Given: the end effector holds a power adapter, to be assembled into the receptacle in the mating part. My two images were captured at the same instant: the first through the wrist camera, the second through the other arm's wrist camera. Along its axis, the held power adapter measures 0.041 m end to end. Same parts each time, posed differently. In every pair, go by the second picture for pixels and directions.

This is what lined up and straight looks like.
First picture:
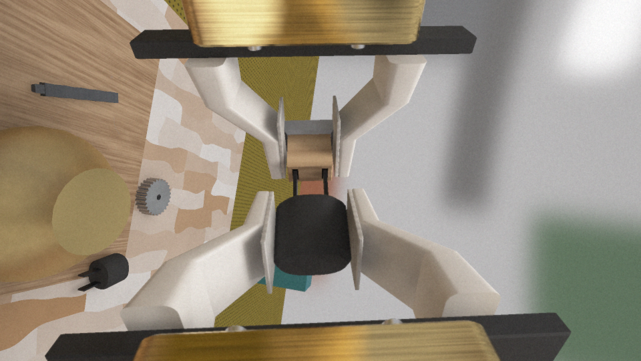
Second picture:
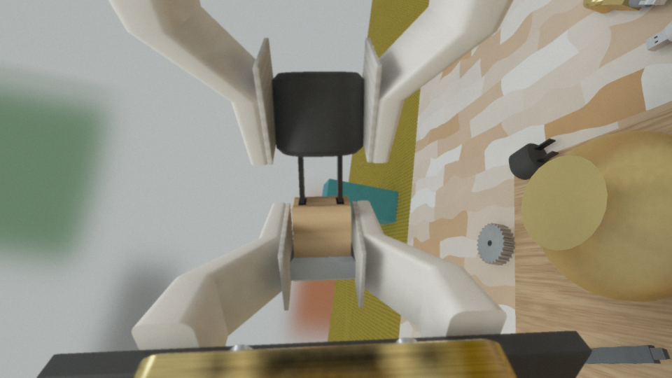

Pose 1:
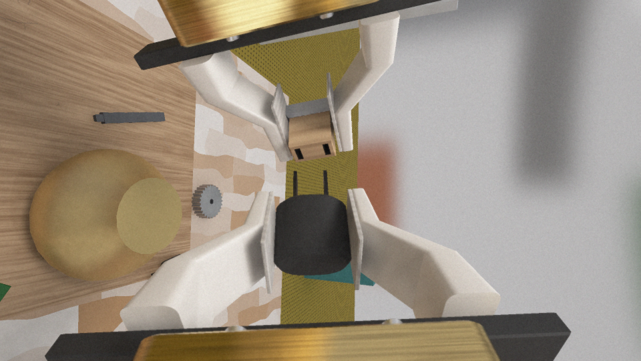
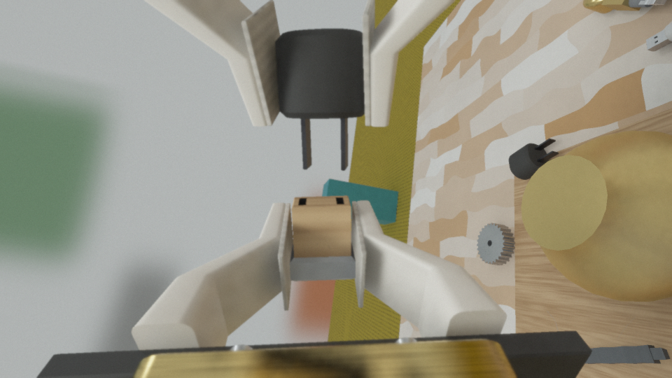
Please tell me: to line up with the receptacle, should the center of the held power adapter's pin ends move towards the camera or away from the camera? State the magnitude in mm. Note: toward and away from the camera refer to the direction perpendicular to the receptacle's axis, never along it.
1.7 mm towards
